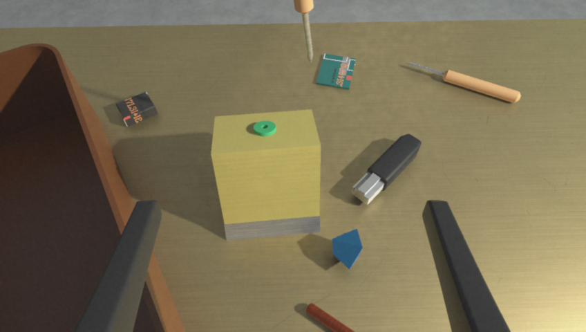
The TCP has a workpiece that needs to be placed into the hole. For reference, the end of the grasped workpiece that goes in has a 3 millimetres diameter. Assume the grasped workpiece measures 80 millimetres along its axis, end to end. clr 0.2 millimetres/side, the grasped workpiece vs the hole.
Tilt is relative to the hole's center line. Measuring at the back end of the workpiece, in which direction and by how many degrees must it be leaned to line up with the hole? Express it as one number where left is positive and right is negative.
-6°
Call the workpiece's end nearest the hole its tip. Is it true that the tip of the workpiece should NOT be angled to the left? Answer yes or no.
no
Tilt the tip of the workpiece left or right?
Left
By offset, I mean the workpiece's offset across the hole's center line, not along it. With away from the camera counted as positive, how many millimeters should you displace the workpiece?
-17 mm
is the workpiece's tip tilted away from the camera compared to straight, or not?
yes
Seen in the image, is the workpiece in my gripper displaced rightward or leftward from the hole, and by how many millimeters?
Rightward, 24 mm
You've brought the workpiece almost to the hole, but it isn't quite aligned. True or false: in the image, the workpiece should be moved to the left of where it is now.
True
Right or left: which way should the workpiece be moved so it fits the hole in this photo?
left
